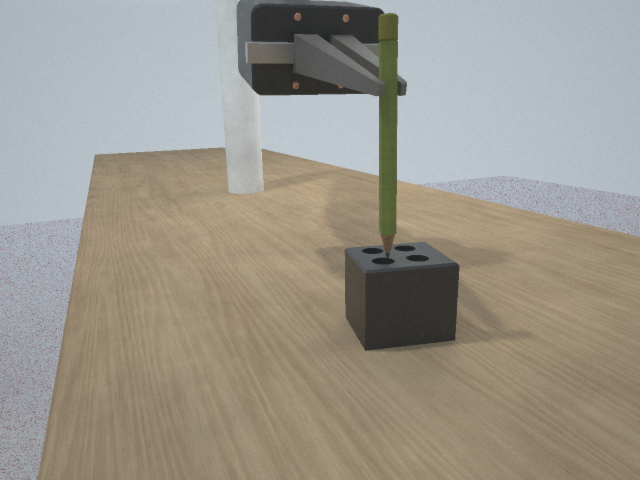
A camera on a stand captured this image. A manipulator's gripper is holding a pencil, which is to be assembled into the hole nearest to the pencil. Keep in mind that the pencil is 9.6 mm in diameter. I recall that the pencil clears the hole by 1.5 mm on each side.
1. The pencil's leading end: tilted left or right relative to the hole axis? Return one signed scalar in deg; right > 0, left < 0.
+1
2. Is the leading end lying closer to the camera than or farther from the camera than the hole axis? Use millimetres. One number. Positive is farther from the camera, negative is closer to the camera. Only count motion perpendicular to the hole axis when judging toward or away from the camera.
+2.0
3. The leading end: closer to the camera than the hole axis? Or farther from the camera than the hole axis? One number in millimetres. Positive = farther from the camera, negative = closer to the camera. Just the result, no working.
+2.0
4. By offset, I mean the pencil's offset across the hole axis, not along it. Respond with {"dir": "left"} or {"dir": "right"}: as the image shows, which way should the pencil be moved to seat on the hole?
{"dir": "left"}
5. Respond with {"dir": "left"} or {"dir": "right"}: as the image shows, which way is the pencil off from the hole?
{"dir": "right"}
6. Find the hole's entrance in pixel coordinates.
(383,261)
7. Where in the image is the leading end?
(387,258)
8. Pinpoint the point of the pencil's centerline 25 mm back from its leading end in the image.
(387,213)
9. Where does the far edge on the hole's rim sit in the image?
(383,257)
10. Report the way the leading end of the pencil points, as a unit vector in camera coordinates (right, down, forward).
[0.03, 0.96, 0.26]
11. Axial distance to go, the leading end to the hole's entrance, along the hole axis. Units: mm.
1.0 mm
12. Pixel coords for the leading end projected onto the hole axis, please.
(383,259)
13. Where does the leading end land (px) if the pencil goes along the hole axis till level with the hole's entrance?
(387,260)
